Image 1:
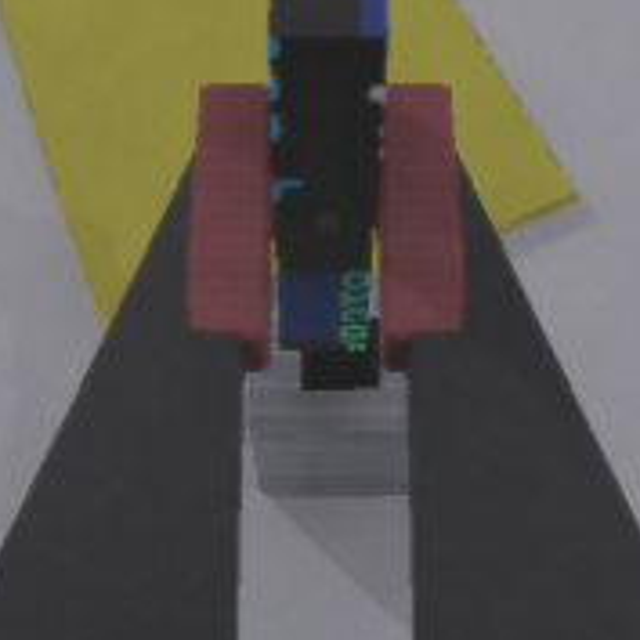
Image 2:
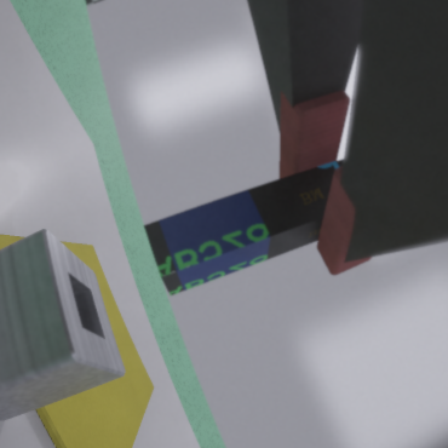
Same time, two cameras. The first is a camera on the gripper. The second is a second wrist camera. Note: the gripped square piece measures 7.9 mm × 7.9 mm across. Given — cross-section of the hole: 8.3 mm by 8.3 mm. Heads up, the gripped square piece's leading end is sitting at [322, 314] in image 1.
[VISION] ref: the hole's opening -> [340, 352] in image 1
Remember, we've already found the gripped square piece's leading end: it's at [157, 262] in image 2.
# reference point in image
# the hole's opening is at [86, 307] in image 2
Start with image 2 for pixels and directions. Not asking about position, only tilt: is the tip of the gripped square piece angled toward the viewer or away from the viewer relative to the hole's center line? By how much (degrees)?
Toward, 4 degrees
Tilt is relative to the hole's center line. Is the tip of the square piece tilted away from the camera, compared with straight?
No
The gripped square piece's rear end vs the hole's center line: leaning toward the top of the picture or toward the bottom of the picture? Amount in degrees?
Down, 2 degrees
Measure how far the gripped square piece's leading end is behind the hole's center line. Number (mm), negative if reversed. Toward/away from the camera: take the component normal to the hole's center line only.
+0.2
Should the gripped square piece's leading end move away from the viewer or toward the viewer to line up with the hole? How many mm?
Toward, 0.2 mm
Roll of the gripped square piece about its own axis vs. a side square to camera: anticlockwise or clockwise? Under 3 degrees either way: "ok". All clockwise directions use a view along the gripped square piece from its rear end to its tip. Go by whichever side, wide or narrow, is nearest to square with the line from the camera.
Clockwise
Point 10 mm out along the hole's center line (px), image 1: [341, 315]
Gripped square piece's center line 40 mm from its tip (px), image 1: [327, 48]
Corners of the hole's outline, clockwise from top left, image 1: [300, 316], [380, 316], [382, 389], [299, 389]
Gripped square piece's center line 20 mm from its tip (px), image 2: [288, 214]
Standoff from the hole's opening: 11.9 mm
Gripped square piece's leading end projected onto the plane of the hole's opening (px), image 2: [81, 294]
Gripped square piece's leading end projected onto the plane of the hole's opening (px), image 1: [322, 358]
